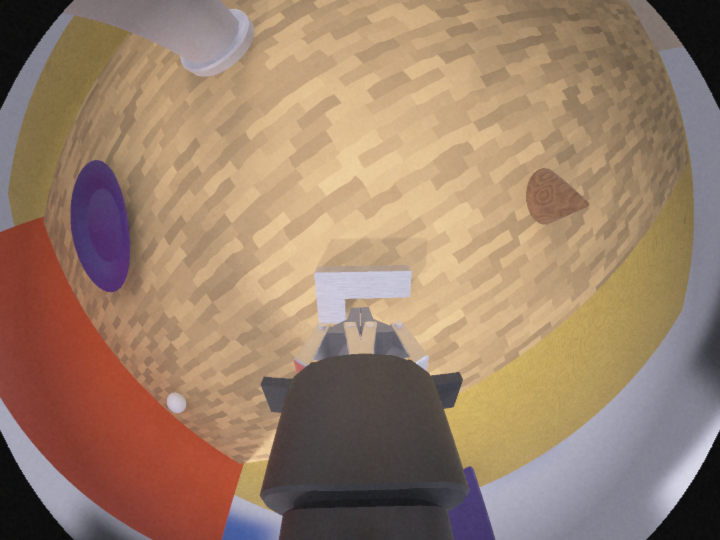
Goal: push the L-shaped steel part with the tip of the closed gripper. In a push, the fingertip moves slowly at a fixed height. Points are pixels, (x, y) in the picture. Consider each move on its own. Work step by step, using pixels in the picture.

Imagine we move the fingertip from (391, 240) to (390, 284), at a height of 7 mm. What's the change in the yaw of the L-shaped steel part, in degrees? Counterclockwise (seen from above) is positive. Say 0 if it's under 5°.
Center of mass: (355, 288)
Looking along the push, its line passes 37 mm left of the center of mass.
Pushing on the left turns it clockwise.
Answer: -28

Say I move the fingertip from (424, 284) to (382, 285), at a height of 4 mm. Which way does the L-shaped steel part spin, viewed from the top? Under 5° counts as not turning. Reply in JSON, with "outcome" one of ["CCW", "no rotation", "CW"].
Center of mass: (355, 288)
The line of the push goes through the center of mass.
That leaves almost no lever to turn it.
Answer: {"outcome": "no rotation"}
